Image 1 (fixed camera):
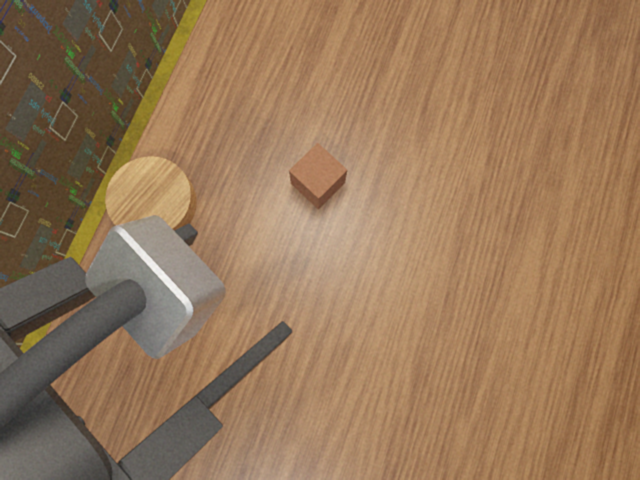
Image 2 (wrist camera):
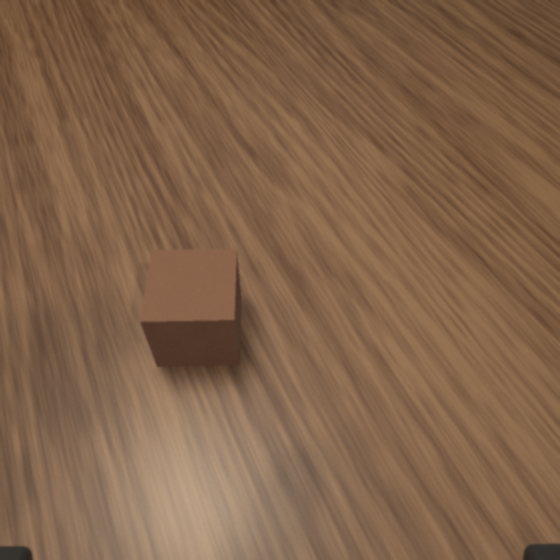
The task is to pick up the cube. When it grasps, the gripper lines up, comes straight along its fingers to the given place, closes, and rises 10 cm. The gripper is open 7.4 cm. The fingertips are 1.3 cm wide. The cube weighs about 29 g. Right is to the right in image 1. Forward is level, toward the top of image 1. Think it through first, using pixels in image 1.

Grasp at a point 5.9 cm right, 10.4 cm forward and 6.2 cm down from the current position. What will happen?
Open fingertips: [297, 126] and [364, 190]
Their height above the table: 2.7 cm
Way in: clear.
The fingers overlap it by 1.5 cm from their tips.
Width at the pads: 3.1 cm
Once gripped, the pads press on it head-on.
Weight: about 29 g
Center of mass: [318, 177]
The pads can hold that.
Answer: It's held firmly, and lifts cleanly.
